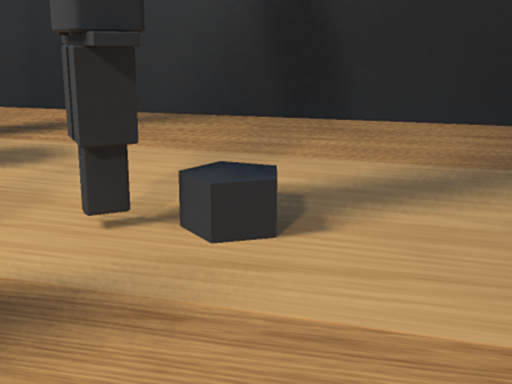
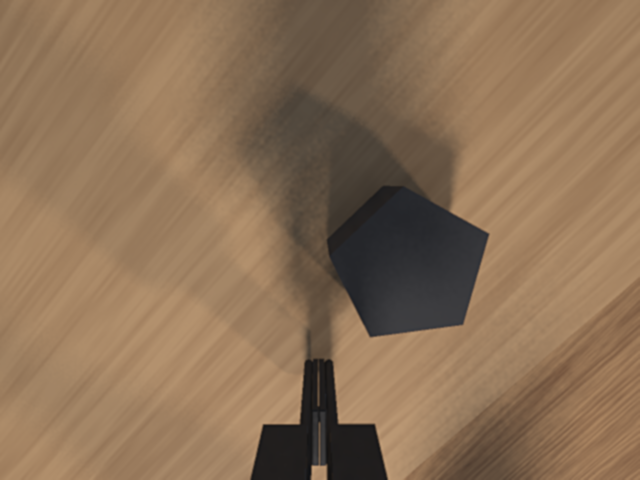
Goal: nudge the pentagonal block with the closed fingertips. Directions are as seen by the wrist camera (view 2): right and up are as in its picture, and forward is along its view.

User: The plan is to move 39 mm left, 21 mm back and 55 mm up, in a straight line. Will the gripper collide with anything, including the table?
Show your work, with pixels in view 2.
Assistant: Path of the gripper's tip: (318, 381) to (214, 264)
Height above the table: 8 mm to 18 mm
Nothing is in the way.
Answer: No

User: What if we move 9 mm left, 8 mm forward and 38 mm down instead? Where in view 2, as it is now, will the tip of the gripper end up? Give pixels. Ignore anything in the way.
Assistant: (300, 451)

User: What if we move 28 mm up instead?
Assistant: (318, 318)

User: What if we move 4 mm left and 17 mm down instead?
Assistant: (309, 417)

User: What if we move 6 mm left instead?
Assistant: (306, 381)

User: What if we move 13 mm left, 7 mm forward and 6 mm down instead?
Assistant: (292, 385)
